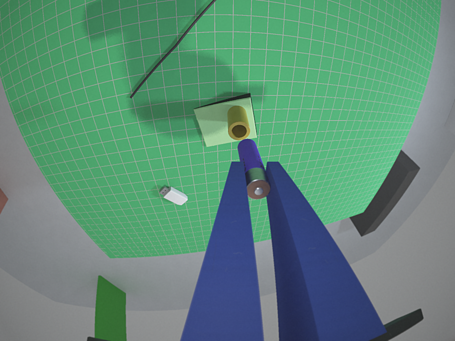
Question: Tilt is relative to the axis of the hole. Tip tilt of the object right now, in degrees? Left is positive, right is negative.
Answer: +3°

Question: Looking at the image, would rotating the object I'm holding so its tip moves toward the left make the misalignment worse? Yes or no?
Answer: Yes

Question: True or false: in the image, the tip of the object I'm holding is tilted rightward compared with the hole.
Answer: False

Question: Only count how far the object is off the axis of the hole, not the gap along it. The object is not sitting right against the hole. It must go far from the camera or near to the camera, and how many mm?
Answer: Far from the camera, by 13.1 mm.

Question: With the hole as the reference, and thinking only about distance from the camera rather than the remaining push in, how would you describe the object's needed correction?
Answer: Further from the camera

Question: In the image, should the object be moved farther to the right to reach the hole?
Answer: No

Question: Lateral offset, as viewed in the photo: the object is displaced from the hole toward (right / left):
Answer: Right

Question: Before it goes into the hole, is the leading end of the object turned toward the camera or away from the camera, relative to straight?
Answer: away

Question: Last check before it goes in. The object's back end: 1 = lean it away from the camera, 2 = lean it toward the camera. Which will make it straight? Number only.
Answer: 1
